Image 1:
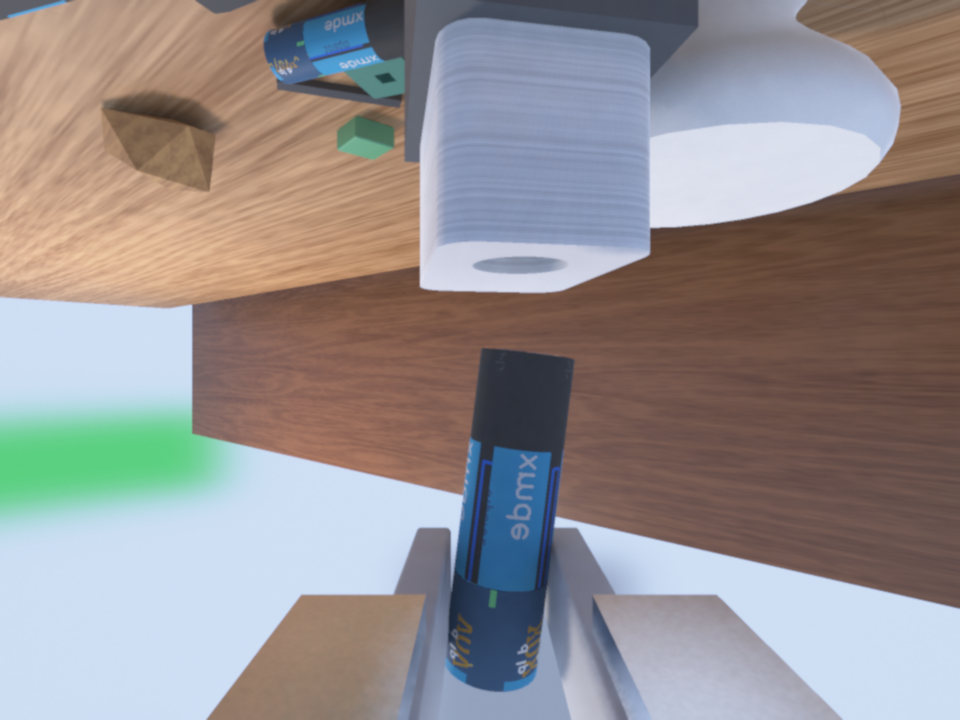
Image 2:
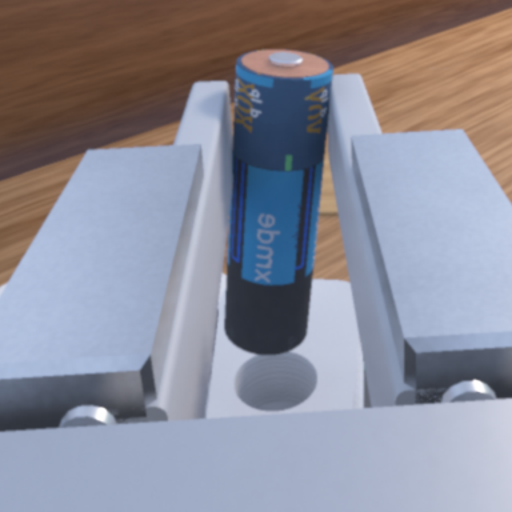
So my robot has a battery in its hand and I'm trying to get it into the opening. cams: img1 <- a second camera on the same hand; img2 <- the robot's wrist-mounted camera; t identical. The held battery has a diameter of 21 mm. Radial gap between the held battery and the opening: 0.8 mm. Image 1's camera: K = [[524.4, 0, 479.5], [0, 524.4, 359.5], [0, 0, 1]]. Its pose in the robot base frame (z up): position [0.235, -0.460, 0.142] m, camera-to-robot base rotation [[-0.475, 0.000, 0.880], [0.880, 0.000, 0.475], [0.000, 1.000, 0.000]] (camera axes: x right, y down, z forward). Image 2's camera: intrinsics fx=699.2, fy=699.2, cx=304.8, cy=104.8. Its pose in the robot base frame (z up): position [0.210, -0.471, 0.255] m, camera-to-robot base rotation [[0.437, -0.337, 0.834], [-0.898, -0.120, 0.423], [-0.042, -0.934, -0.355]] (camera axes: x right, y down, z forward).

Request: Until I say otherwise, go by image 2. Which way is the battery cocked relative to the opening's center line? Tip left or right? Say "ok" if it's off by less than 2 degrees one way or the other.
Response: left

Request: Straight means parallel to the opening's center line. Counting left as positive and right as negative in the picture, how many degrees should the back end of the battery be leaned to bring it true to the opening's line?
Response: 7°

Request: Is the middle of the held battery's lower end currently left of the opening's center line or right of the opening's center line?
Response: left

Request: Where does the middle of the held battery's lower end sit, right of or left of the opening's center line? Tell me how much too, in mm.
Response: 1.5 mm left

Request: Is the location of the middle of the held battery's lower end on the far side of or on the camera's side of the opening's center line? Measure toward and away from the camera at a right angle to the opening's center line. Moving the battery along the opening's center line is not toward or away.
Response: camera's side

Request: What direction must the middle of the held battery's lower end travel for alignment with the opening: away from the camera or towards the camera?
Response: away

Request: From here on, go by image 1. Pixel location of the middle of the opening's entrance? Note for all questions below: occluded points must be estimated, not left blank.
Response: (520,266)

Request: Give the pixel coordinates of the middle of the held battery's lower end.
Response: (527,352)

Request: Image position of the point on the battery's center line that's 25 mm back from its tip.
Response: (514,463)

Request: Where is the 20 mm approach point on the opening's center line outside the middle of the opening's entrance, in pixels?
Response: (520,352)

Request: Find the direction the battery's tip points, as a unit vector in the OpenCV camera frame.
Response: [0.12, -0.99, 0.00]

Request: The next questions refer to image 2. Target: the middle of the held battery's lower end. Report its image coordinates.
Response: (265,327)

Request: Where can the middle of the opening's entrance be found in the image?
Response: (275,379)

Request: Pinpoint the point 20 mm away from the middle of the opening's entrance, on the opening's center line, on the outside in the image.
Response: (271,317)

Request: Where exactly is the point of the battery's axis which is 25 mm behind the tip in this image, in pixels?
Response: (272,242)

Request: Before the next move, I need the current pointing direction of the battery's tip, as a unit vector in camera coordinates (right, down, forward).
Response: [-0.08, 0.93, 0.35]

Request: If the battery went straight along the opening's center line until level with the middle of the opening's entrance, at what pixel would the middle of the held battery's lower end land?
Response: (270,391)

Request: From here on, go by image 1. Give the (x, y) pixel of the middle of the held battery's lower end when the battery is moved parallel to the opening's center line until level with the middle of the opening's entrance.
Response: (527,262)

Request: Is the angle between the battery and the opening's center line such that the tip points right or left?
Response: right
